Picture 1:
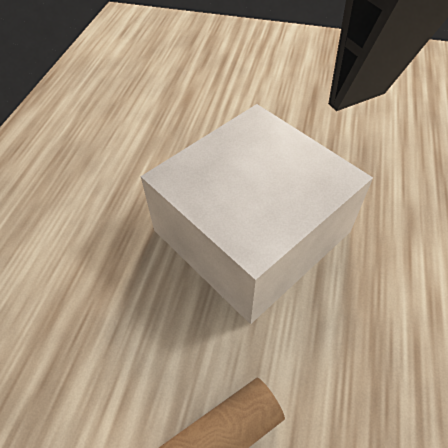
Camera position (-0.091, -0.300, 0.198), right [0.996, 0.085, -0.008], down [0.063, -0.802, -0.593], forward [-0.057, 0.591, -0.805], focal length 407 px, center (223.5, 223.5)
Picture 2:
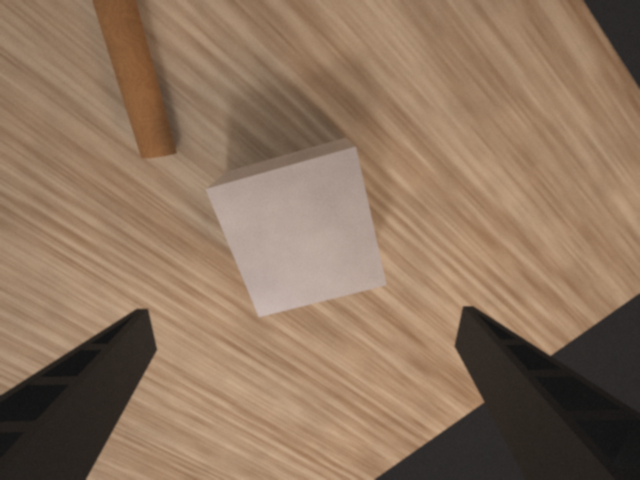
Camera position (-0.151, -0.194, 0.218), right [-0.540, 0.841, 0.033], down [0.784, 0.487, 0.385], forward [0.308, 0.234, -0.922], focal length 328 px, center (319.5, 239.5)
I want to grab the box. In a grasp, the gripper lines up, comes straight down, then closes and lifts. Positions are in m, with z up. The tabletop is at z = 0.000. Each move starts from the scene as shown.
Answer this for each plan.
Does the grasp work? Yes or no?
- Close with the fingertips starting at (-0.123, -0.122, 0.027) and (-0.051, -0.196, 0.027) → Yes
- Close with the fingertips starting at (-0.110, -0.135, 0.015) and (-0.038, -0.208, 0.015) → No
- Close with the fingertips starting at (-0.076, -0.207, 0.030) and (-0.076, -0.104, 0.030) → No
